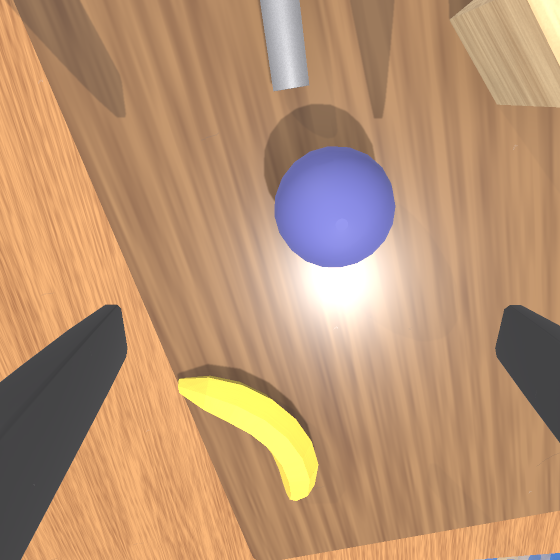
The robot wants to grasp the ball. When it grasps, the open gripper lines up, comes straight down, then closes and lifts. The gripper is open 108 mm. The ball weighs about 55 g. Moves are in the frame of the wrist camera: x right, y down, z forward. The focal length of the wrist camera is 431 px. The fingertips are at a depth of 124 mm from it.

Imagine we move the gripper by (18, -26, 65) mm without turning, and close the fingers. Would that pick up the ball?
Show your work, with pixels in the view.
Open fingertips: (218, 252) and (464, 253)
Their height above the table: 50 mm
Way in: clear.
The fingers overlap it by 5 mm from their tips.
They meet a corner or a slope.
That's too steep for friction to hold.
Answer: No
